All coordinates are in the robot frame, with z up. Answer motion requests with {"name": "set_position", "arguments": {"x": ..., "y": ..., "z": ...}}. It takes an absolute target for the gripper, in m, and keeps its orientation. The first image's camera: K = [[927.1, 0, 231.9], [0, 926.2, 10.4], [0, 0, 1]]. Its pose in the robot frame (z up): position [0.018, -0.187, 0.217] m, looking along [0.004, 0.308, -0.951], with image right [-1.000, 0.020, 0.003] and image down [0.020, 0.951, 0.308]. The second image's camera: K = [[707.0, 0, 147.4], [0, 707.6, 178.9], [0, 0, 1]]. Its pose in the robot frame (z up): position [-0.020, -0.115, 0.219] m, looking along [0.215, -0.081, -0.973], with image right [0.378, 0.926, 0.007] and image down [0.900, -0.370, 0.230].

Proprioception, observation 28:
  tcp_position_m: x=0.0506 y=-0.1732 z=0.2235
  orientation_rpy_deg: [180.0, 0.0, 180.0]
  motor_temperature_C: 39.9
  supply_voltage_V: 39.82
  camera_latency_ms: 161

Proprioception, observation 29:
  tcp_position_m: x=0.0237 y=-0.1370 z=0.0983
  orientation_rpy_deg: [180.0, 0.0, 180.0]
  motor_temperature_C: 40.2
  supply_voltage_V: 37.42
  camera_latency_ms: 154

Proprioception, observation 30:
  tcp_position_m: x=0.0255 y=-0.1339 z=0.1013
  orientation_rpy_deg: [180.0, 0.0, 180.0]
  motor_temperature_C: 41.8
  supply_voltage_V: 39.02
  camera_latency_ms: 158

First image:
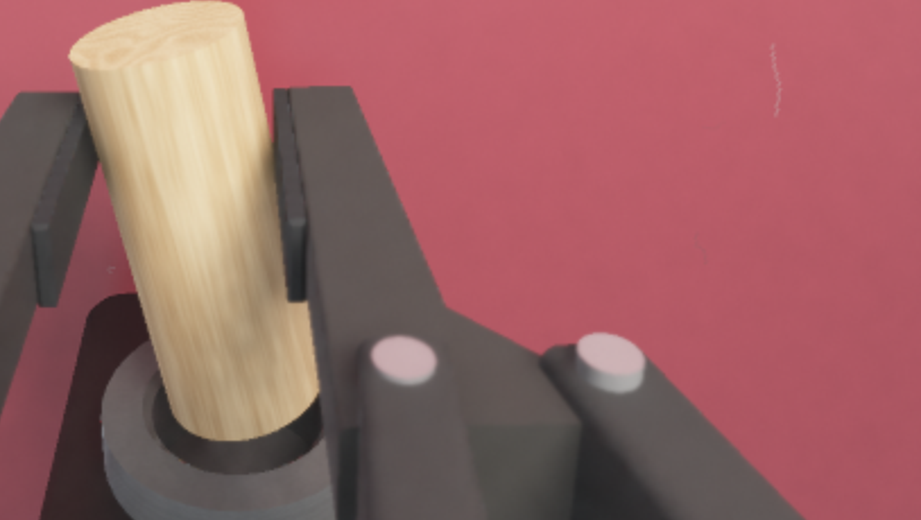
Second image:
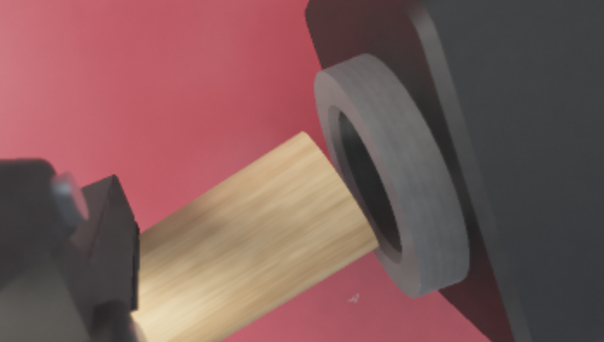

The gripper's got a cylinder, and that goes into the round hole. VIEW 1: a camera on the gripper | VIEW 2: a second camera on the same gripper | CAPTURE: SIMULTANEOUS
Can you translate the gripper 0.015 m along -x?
{"name": "set_position", "arguments": {"x": 0.0105, "y": -0.1339, "z": 0.1013}}

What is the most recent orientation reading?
[180.0, 0.0, 180.0]
